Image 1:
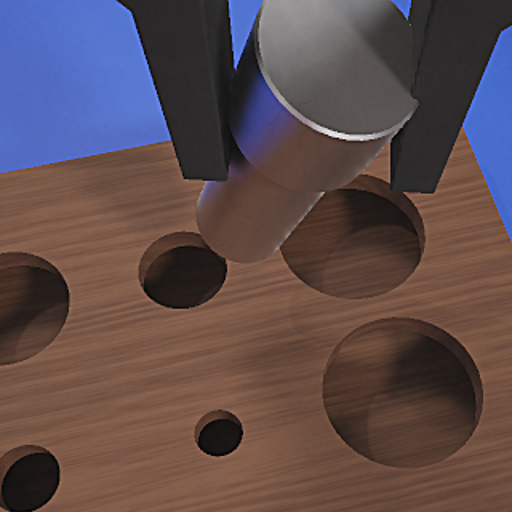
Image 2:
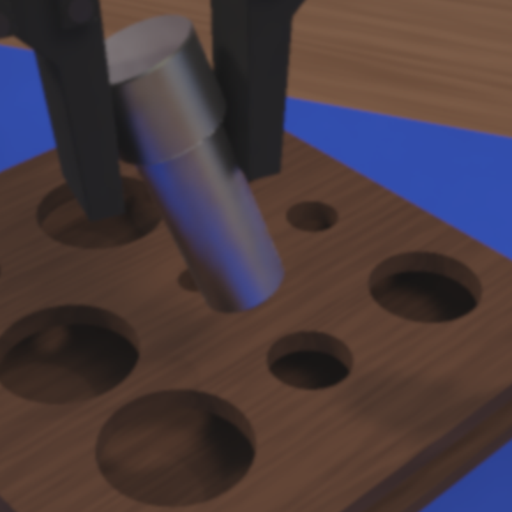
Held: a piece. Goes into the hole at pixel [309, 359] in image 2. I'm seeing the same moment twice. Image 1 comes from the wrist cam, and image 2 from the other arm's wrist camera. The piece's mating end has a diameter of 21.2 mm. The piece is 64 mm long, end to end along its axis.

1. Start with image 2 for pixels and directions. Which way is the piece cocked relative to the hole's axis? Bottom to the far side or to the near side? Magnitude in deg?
Near side, 1°

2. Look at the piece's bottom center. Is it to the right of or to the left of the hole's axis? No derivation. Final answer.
Left

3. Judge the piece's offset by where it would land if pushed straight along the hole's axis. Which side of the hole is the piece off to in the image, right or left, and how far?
Left, 17.0 mm

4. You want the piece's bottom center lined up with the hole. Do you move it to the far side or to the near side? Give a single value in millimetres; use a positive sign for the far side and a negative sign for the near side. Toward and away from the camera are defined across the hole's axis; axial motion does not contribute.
5.6

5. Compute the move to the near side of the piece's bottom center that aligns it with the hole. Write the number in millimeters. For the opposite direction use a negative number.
-5.6

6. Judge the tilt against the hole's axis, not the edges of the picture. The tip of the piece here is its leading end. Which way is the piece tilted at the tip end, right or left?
Right

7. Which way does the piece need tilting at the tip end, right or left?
Left
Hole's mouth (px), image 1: (182, 269)
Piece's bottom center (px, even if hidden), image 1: (240, 221)
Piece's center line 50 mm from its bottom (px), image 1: (311, 105)
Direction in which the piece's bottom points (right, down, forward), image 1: [-0.31, 0.16, 0.94]
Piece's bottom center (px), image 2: (246, 289)
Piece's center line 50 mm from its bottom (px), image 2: (162, 111)
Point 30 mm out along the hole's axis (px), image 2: (314, 270)
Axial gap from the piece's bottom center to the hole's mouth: 28.0 mm
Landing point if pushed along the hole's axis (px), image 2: (247, 372)
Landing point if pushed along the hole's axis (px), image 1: (247, 281)
